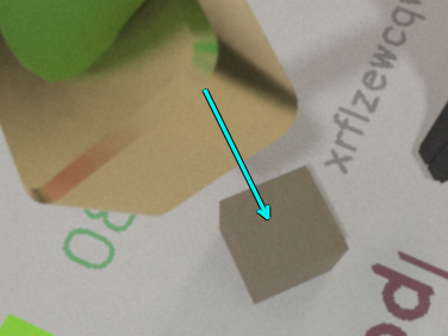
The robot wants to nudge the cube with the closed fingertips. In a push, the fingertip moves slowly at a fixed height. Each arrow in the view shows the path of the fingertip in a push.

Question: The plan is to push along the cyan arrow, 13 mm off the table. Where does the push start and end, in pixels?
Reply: From [205, 90] to [267, 217]

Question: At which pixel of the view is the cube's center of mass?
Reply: [278, 238]

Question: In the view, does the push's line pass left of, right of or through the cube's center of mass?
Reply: Through it

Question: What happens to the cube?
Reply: It slides along with almost no turn.
